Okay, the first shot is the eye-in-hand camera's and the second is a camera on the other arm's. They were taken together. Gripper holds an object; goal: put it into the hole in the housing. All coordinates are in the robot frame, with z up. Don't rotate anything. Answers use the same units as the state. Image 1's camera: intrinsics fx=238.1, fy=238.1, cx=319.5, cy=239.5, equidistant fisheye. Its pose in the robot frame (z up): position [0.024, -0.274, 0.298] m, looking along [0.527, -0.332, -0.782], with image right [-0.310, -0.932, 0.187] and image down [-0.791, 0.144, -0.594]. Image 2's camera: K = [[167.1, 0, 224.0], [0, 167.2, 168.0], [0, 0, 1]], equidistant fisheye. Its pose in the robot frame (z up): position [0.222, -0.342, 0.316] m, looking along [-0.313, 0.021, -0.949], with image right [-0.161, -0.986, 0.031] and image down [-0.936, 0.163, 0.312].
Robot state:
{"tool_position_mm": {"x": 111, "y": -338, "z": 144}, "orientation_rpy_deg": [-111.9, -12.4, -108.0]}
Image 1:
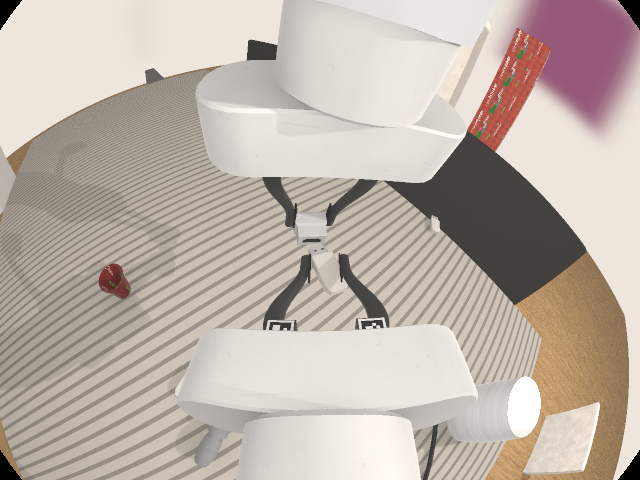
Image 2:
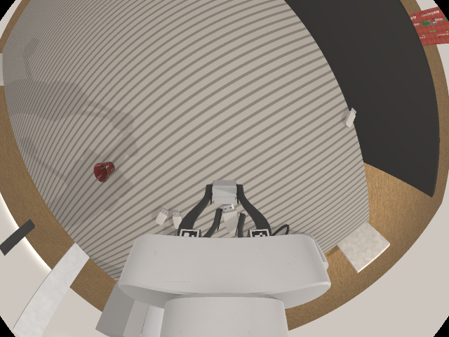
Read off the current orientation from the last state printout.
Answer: [-111.9, -12.4, -108.0]
